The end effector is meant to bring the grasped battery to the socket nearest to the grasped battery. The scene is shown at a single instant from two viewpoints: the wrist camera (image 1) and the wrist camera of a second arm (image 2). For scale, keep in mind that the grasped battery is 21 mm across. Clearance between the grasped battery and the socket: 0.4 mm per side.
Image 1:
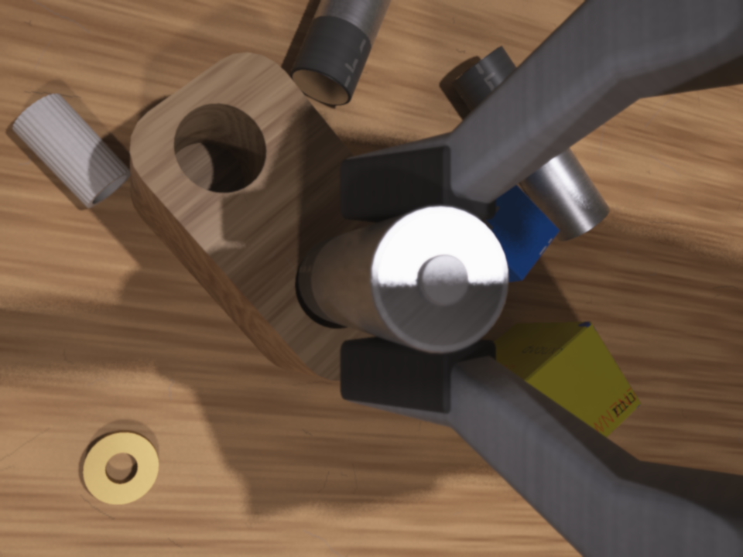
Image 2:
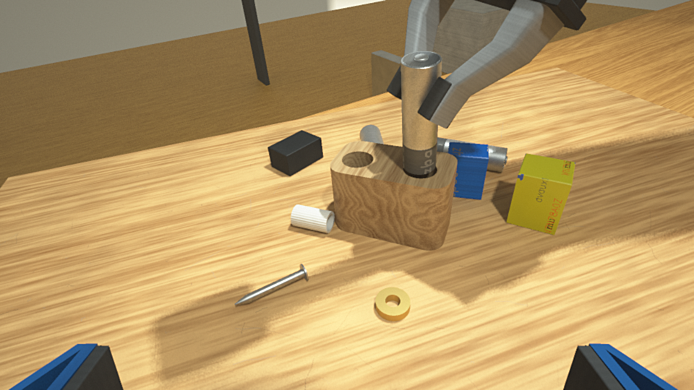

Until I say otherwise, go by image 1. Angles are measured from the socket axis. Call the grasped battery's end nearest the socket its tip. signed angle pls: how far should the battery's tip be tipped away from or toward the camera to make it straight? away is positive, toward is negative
-6°
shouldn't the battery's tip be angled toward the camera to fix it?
yes
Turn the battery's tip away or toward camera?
toward
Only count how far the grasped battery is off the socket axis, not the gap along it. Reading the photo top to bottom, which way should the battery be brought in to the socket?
Toward the bottom
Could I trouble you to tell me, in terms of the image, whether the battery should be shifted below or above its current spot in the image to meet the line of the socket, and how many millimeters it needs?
Below, 1.2 mm
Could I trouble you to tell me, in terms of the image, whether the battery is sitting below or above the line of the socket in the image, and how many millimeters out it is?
Above, 1.2 mm
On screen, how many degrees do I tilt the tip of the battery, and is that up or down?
3°, down
